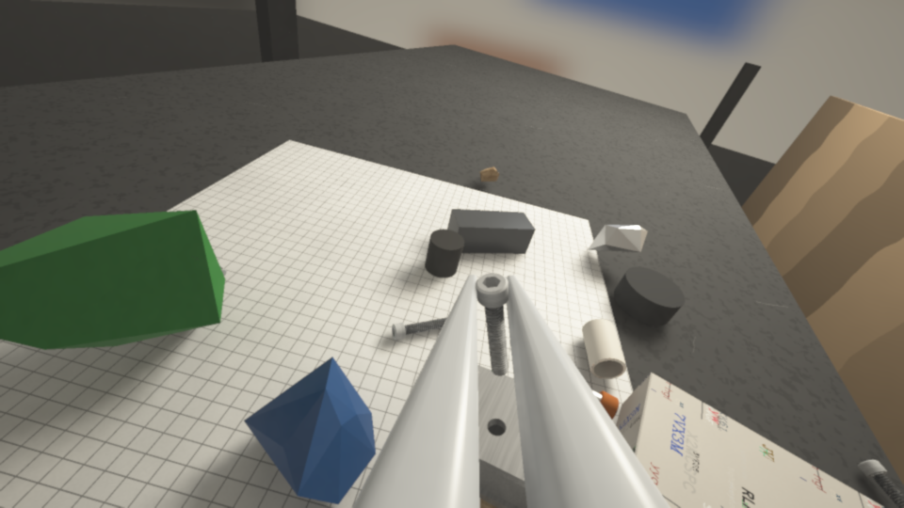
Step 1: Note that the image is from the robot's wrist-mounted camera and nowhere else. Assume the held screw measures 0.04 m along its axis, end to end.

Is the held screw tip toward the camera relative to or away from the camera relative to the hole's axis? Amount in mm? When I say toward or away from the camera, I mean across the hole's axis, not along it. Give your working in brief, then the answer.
Tip at [499, 369], hole at [496, 427]
Gap along the axis ≈ 33.3 mm
Pushed straight in, it lands at [496, 427]
Its miss has a component of 0.4 px toward the camera
Scale that way ≈ 2.35 px/mm
Offset = 0.4 / 2.35 = 0.2 mm
Answer: Toward, 0.2 mm

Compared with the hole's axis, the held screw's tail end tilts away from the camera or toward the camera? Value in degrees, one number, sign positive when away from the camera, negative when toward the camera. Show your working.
If it were straight, the held screw would be seen about 41° from end-on
It's seen about 36° from end-on
Its tail end leans 41 - 36 = 5° toward the camera, so its tip points away from the camera
Answer: -5

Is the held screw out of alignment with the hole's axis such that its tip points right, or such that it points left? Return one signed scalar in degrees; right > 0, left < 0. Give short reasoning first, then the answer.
Tip at [499, 369]
30 mm back along its center line: [493, 307]
If it were straight, that would be at [504, 301]
The difference has a component of 9.9 px left
At about 3.33 px/mm, that's 9.9 / 3.33 = 3.0 mm
Its tail end leans asin(3.0 / 30) = 6° that way, so its tip points right
Answer: 6
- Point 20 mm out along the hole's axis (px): [498, 394]
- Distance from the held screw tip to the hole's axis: 0.2 mm
